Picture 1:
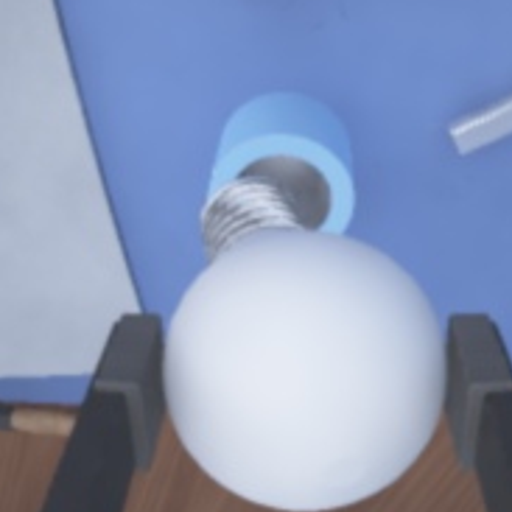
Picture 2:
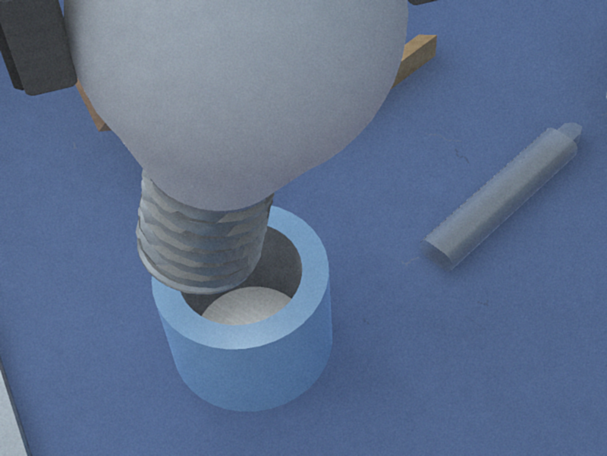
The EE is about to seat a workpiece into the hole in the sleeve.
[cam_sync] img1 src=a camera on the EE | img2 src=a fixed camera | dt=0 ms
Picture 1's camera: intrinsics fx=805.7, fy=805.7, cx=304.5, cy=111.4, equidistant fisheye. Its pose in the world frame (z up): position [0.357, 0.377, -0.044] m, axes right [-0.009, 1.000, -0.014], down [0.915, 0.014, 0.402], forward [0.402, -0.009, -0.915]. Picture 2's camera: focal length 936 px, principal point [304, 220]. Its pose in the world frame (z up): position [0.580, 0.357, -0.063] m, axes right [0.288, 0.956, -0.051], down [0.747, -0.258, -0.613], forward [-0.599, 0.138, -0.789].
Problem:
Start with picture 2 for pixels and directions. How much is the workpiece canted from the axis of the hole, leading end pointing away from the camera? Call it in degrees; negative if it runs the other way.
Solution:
-1

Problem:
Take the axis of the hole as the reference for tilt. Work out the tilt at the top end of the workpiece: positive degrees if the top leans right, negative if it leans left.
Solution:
+15°

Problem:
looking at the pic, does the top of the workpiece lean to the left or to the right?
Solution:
right

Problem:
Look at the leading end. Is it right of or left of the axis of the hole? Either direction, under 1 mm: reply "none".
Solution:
left

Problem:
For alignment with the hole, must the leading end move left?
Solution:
no

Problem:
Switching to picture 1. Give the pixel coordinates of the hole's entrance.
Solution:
[281, 200]

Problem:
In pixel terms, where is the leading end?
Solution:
[249, 218]

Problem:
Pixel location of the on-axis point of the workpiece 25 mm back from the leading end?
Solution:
[269, 274]

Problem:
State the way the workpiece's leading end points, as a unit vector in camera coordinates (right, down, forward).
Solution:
[-0.24, -0.39, 0.89]

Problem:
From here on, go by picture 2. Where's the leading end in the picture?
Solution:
[197, 248]

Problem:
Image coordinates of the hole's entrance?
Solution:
[240, 271]

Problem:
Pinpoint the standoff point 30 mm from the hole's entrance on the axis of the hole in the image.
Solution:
[223, 181]

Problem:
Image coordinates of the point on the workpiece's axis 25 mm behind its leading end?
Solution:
[212, 162]

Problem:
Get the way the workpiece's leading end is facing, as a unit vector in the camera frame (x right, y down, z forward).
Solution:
[-0.19, 0.66, 0.73]

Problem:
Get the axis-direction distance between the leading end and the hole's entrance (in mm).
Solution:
11

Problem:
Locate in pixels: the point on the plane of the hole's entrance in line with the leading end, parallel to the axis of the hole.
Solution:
[205, 278]

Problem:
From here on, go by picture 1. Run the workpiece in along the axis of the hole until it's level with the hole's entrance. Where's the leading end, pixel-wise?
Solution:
[252, 197]
